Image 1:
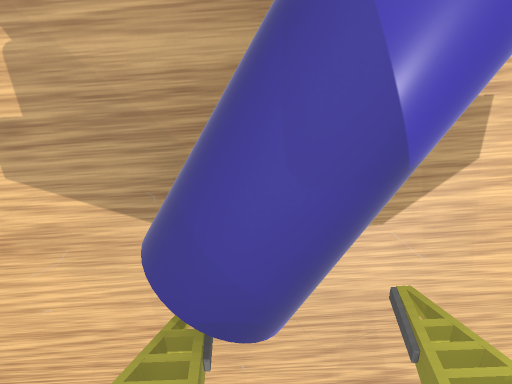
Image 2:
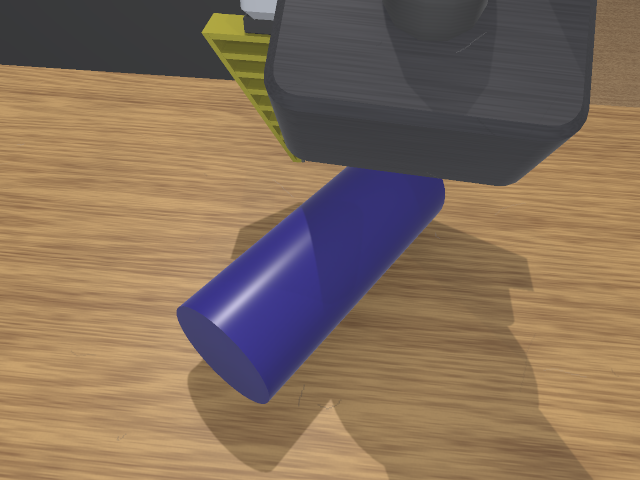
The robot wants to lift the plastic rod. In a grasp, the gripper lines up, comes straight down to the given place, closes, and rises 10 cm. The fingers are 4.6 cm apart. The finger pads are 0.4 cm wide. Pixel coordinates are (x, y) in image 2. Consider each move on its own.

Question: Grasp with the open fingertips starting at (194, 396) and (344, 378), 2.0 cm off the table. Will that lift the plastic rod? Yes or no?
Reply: No

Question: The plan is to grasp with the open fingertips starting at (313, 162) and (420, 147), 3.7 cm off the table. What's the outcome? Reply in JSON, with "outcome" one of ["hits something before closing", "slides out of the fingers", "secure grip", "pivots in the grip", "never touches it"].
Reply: {"outcome": "slides out of the fingers"}

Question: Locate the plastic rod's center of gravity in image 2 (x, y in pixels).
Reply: (325, 255)
